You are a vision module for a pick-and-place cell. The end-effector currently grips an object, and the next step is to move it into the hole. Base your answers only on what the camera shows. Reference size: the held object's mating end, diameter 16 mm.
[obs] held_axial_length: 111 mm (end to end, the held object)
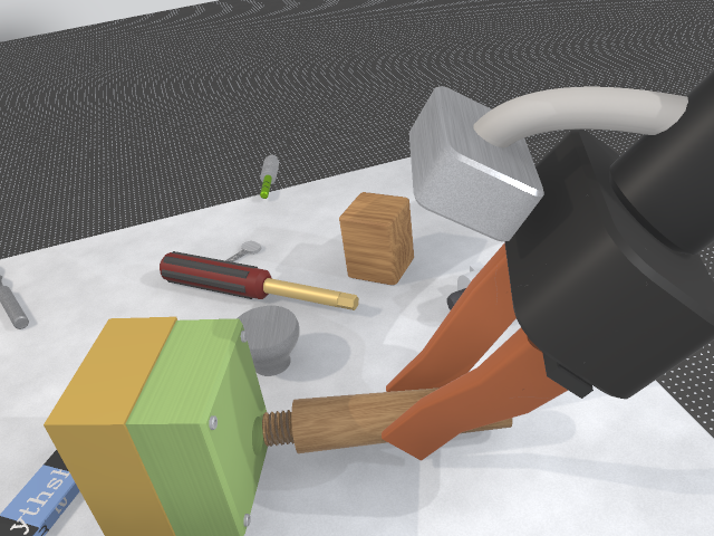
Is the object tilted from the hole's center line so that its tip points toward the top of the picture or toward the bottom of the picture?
down

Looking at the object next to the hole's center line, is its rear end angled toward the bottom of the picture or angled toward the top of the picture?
up

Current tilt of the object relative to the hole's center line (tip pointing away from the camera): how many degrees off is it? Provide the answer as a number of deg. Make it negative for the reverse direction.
-5

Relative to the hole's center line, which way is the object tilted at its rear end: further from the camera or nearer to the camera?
further

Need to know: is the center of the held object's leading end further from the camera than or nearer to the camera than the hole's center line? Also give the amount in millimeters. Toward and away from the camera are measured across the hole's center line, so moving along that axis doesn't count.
further, 4 mm

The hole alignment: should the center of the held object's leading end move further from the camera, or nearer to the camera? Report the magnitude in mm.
nearer, 4 mm

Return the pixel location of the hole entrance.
(257, 435)

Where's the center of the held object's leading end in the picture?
(265, 429)

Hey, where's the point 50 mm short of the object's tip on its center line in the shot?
(373, 418)

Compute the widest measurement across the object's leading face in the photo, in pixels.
32 px

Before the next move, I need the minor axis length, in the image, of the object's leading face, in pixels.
6 px

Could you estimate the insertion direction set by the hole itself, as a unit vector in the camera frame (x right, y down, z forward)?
[-0.99, 0.04, 0.14]

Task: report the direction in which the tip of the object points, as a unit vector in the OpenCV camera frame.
[-0.99, 0.11, 0.03]

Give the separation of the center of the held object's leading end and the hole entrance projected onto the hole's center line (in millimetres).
2 mm

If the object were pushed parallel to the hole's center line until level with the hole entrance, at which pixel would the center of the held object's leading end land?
(260, 429)

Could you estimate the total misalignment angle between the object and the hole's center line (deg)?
7 deg
